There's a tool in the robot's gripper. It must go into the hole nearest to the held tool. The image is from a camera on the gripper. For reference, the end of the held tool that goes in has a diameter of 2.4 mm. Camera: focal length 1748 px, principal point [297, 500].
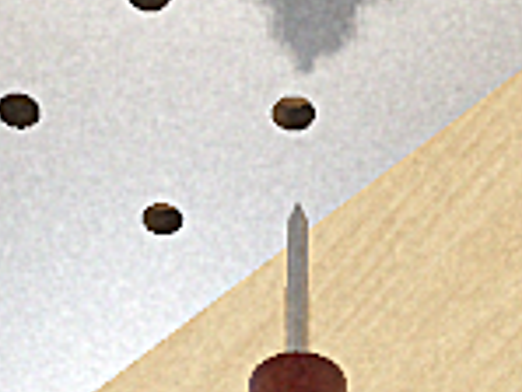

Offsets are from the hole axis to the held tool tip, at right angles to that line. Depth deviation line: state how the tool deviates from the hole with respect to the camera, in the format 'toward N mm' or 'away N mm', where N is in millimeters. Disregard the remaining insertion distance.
toward 2 mm
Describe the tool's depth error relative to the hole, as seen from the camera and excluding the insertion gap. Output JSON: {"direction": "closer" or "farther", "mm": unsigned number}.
{"direction": "closer", "mm": 2}
